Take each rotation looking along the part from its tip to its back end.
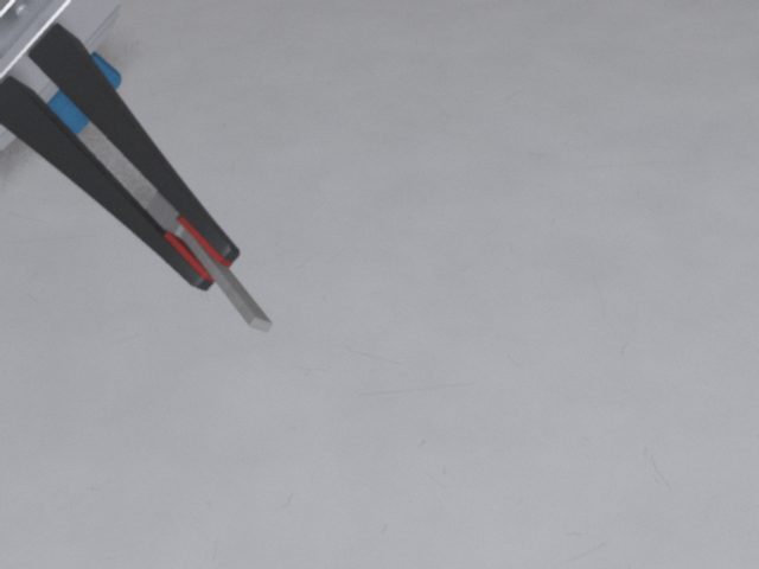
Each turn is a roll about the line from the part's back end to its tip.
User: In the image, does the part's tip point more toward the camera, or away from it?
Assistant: toward
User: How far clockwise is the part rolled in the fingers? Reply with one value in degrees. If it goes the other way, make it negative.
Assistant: -12
